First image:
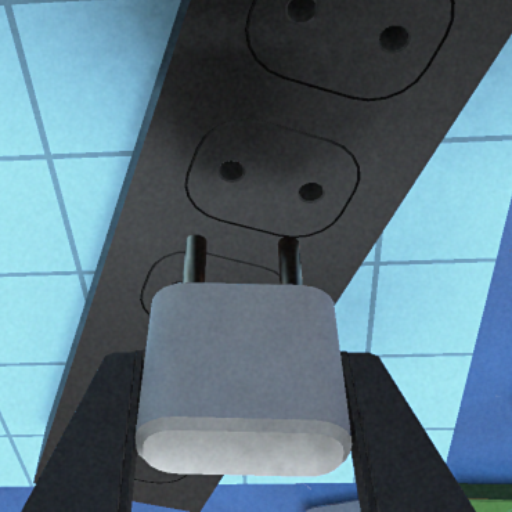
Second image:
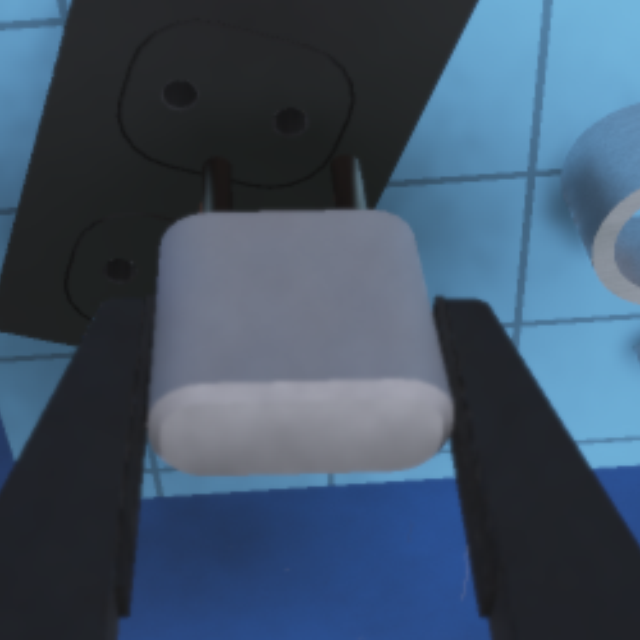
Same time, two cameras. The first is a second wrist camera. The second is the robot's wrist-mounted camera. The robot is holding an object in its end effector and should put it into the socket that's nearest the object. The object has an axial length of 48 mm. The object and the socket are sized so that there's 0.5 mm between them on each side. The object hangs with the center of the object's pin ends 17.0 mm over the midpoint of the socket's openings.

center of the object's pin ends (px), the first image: (242, 241)
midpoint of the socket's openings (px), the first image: (271, 182)
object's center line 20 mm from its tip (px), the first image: (242, 316)
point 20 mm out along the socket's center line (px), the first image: (275, 245)
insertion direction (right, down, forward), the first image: [0.03, -0.63, 0.77]
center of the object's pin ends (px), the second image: (280, 164)
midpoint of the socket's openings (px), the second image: (235, 108)
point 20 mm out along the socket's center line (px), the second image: (236, 188)
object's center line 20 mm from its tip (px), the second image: (288, 260)
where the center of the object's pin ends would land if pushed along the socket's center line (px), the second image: (276, 99)
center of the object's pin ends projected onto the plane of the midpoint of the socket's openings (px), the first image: (242, 188)
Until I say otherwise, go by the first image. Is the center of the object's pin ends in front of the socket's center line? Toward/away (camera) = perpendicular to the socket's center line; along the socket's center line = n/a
no
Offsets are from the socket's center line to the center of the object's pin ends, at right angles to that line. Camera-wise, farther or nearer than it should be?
Farther
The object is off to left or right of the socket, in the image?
Left
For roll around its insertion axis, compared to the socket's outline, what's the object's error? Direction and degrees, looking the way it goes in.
Counterclockwise 18°
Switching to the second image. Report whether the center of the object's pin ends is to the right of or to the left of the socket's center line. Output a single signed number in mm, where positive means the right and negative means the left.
6.7
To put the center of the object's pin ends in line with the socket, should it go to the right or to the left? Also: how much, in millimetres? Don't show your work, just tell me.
6.7 mm left
